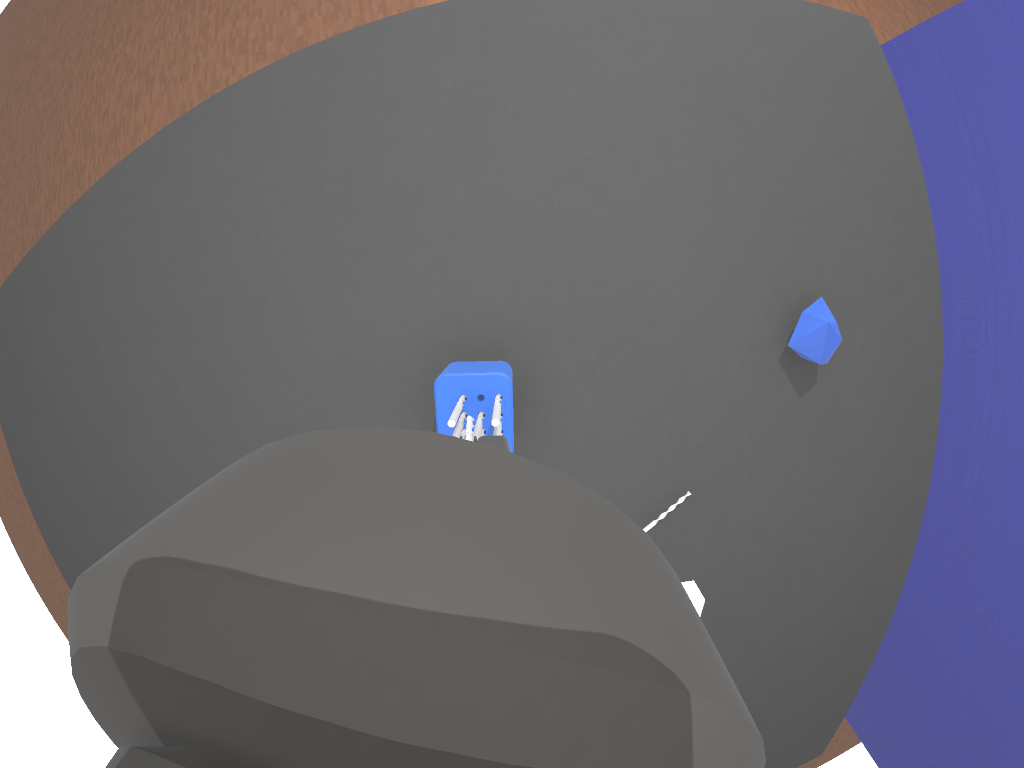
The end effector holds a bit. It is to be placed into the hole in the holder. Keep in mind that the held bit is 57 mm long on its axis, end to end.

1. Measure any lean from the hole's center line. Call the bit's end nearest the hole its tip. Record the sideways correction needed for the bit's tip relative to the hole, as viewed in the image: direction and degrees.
Right, 4°
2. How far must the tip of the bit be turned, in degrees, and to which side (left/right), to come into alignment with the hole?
4 degrees, right
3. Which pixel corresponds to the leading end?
(470, 418)
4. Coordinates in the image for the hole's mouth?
(480, 397)
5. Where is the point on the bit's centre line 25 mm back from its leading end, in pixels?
(469, 439)
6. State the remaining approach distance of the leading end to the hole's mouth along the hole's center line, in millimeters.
Can't tell exactly from nearly end-on: about 32 to 54 mm. A look from the side would settle it.
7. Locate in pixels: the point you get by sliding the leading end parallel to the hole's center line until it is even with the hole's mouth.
(477, 398)
